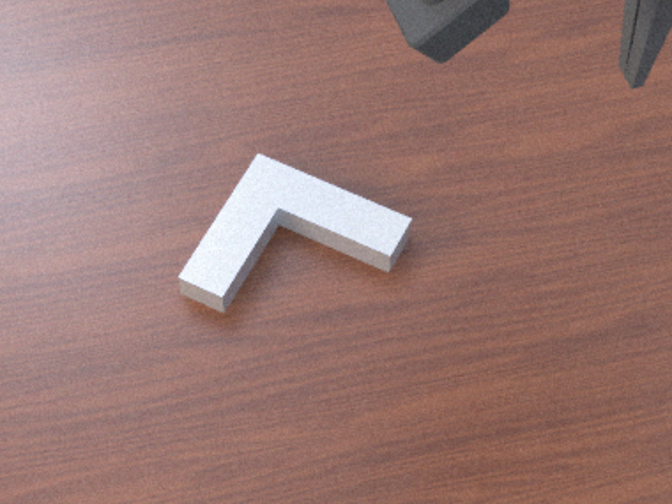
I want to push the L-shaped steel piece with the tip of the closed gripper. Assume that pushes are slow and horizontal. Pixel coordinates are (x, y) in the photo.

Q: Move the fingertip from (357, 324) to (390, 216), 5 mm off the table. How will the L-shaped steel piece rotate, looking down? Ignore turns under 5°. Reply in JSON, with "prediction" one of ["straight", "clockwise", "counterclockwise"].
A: {"prediction": "counterclockwise"}
